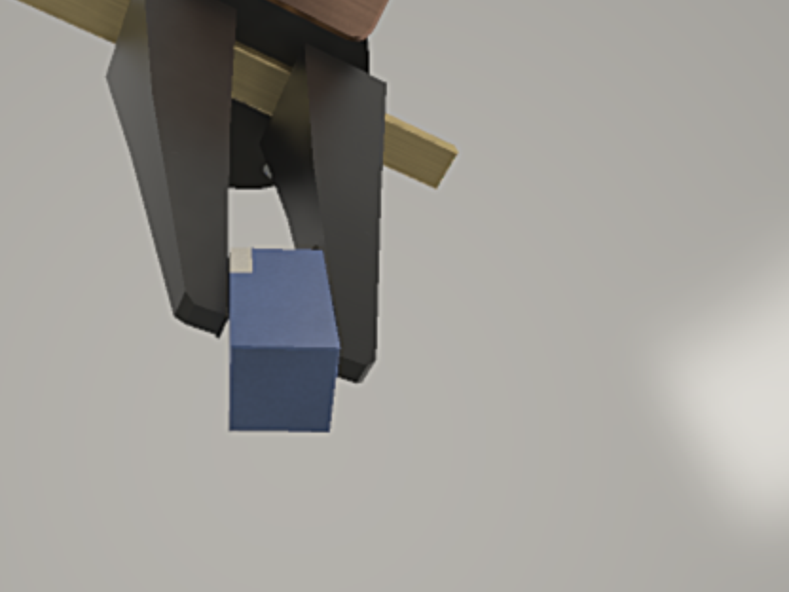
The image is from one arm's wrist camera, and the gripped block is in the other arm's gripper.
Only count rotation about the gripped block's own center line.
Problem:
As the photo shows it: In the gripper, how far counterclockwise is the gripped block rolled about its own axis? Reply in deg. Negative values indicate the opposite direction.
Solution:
22
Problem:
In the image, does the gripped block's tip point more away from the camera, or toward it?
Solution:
toward
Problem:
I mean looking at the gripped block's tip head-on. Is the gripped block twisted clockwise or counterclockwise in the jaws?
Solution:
counterclockwise
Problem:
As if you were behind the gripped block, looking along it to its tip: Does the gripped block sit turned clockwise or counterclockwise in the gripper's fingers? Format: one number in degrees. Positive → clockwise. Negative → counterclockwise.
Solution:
22
